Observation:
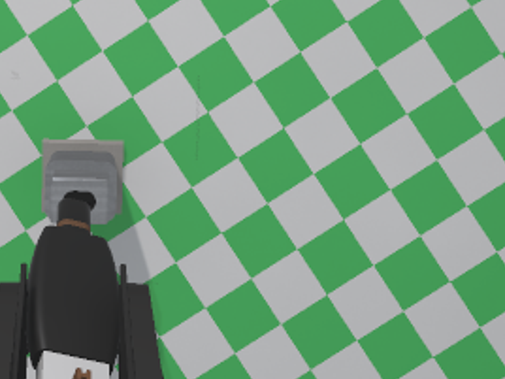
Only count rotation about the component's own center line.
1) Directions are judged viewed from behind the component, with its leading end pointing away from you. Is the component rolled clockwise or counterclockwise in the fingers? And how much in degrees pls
Clockwise, 16.4°

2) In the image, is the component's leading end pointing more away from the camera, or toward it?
Away

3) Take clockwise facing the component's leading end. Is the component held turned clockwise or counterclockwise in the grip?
Counterclockwise

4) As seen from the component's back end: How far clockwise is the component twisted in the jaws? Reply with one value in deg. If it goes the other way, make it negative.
16.4

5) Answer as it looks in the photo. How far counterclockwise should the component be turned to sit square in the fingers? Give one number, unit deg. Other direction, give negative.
16.4
